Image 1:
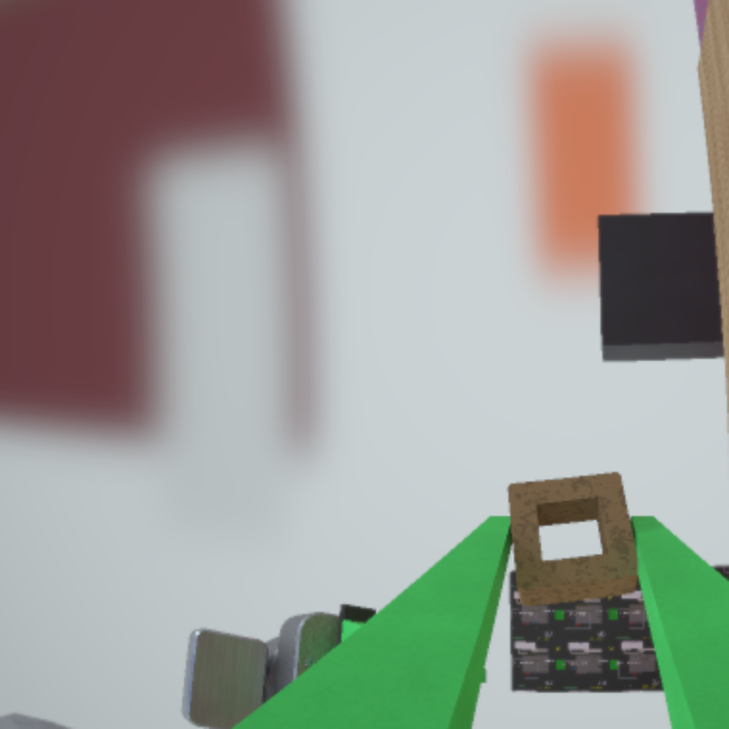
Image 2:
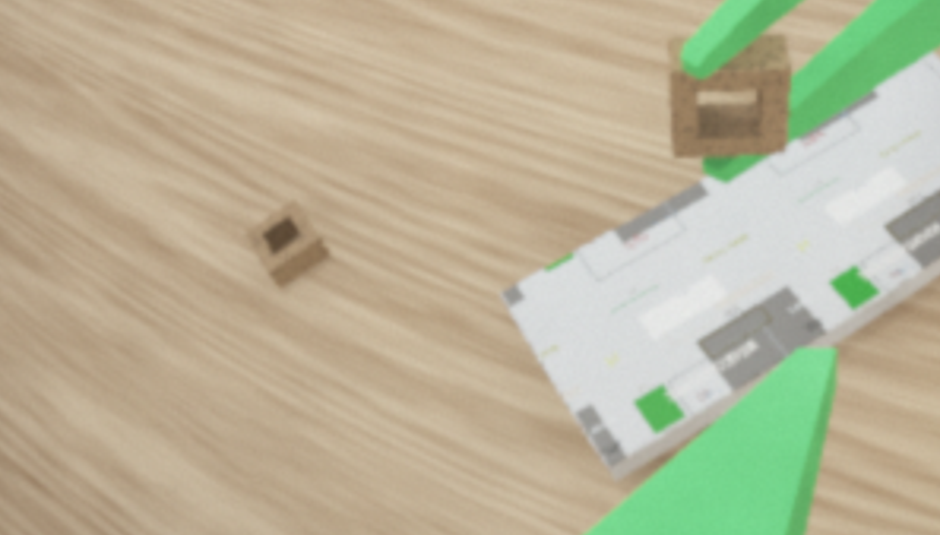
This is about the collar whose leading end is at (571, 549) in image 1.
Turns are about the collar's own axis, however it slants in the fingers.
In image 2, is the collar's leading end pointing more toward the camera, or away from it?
toward

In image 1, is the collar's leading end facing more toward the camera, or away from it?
away

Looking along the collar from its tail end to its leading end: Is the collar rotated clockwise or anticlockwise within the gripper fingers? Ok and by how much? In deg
anticlockwise, 7 degrees
